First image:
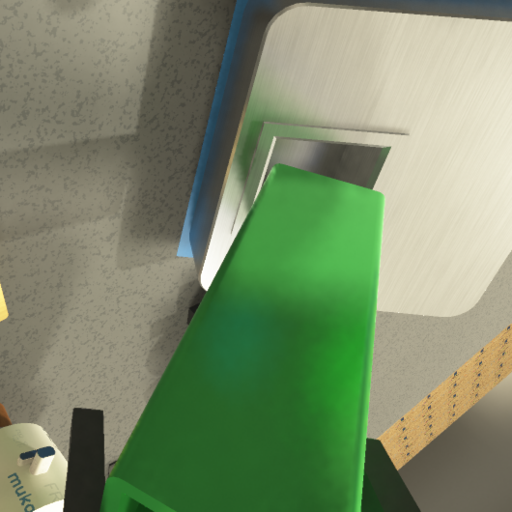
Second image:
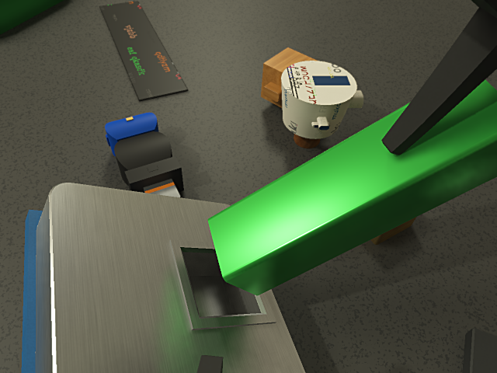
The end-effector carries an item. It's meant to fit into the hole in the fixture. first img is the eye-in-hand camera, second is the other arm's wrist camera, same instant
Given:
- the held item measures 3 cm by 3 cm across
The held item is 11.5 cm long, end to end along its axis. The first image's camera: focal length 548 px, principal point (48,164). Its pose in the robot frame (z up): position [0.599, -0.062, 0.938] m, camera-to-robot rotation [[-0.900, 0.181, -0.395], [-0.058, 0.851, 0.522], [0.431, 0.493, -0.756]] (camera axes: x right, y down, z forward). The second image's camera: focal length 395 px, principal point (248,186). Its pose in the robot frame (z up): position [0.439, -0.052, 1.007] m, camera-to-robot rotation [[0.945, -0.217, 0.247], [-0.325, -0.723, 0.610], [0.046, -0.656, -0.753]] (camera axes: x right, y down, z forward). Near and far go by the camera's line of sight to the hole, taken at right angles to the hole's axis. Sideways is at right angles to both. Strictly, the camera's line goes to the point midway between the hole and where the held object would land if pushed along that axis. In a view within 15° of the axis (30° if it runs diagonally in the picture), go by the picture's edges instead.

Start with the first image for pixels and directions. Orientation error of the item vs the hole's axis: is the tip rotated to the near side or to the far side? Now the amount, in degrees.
21° to the far side
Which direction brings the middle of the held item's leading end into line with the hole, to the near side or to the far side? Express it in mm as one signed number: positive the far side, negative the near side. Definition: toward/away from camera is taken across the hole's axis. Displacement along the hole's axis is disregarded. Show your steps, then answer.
The first image: tip at (312,221), hole at (314,189)
The second image: tip at (233,257), hole at (223,280)
Let g be the gap along the axis, d the offset away from the first image's camera, and s the offset to the right in the first image
s ≈ -5.1 mm
In the first image it looks 8.1 mm out along the axis: 0.63 g + 0.78 d + 0.02 s = 8.1
In the second image it looks -3.2 mm across the axis (right is positive): -1.0 d + 0.01 s = -3.2
Solving: g = 9.1 mm, d = 3.1 mm
Answer: -3.1
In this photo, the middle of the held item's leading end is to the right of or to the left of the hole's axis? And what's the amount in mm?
5.1 mm left
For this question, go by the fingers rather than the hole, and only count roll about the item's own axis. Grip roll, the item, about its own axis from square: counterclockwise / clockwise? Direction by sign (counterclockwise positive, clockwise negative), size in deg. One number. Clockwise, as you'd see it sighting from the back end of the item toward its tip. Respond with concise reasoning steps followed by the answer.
Across its tip, its midline runs from (260,204) to (368,239)
Square in the fingers, that would run from (260,205) to (368,238)
So it's rolled about 1° clockwise
Answer: -1
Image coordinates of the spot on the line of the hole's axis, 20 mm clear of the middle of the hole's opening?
(339,229)
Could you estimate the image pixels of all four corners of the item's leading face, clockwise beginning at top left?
(274,161), (387,194), (350,281), (248,244)
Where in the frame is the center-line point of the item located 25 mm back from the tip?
(299,263)
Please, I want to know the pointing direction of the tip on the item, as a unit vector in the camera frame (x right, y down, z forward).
[0.51, -0.36, 0.78]
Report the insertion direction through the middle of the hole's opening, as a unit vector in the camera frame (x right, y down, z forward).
[0.08, -0.52, 0.85]
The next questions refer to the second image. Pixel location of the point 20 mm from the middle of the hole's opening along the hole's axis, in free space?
(246,253)
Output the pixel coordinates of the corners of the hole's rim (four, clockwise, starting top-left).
(183,249), (240,252), (263,311), (201,315)
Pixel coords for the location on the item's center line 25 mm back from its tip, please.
(283,231)
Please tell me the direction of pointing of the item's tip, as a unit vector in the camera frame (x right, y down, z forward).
[-0.84, 0.49, 0.25]
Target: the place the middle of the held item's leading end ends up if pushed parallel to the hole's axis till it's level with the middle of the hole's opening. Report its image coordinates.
(223,269)
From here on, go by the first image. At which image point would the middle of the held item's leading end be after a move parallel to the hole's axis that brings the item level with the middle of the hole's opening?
(302,203)
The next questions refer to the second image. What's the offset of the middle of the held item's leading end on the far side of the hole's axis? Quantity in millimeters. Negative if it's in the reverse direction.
+5.1
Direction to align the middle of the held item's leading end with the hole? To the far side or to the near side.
Near side
